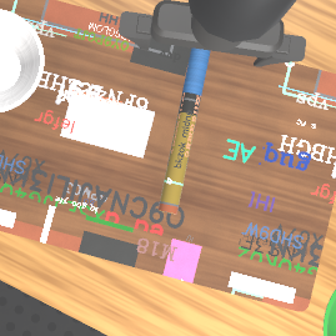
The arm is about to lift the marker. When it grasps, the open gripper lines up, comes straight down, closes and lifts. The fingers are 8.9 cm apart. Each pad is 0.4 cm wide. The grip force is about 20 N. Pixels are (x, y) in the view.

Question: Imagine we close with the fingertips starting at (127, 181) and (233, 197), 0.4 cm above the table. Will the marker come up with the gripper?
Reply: Yes
